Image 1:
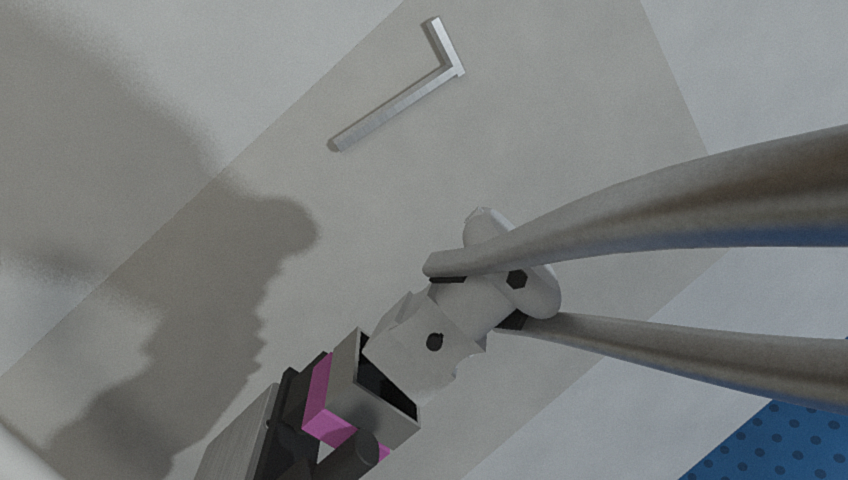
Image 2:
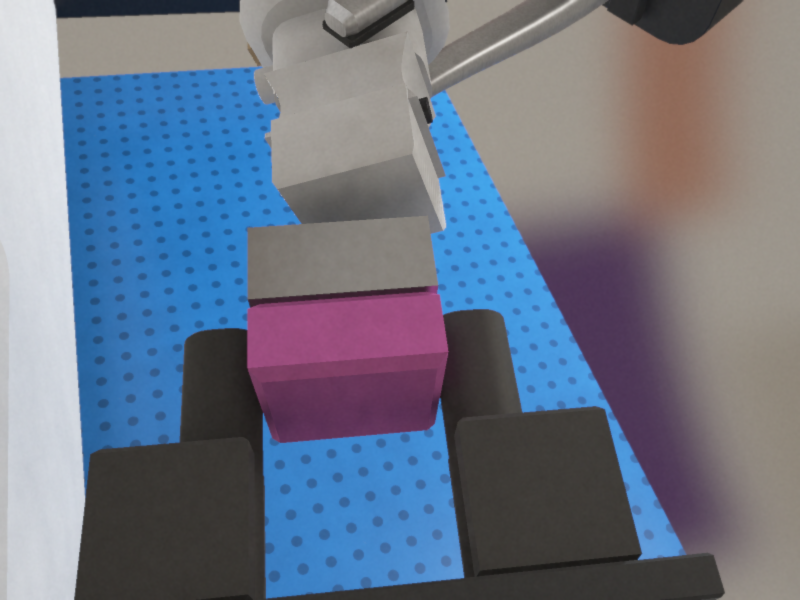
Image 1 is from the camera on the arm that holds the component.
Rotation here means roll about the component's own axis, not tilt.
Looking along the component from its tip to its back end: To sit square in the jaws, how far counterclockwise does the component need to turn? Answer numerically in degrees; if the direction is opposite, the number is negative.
-17
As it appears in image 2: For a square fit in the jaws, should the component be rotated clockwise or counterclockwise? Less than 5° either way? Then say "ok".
clockwise
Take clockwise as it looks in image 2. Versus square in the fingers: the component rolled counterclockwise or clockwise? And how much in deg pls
counterclockwise, 17°
